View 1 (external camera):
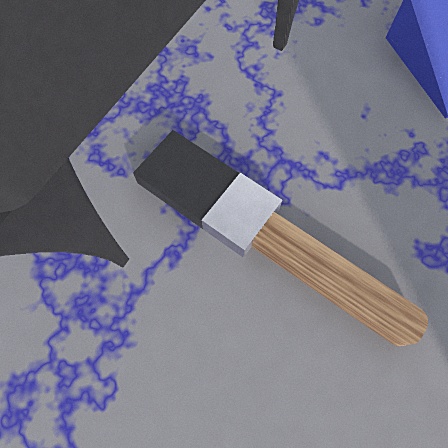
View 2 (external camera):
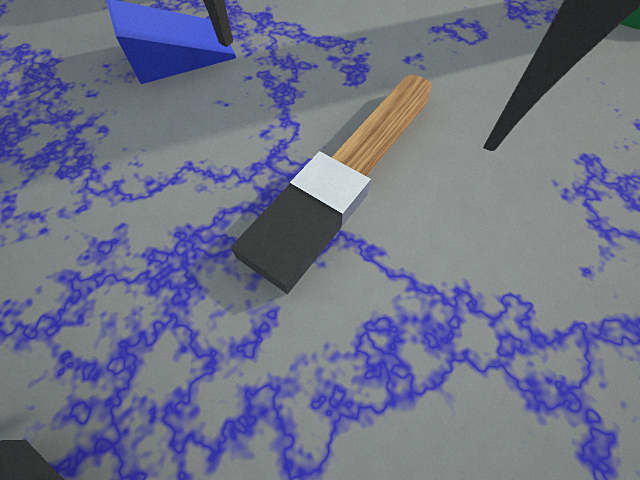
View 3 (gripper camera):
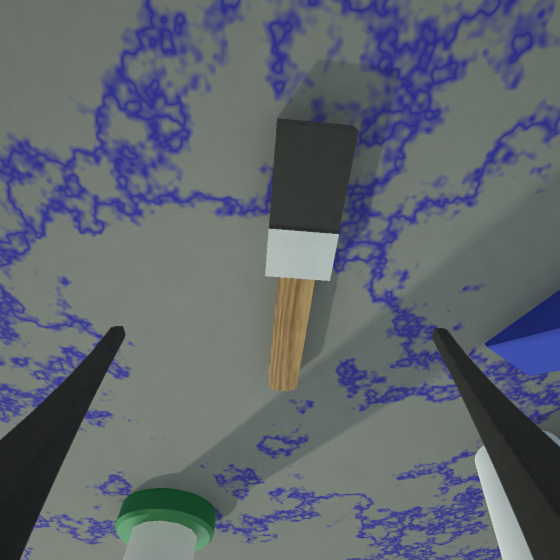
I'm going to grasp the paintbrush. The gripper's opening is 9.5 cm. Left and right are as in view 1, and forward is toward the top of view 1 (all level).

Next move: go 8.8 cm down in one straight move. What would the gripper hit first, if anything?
The table
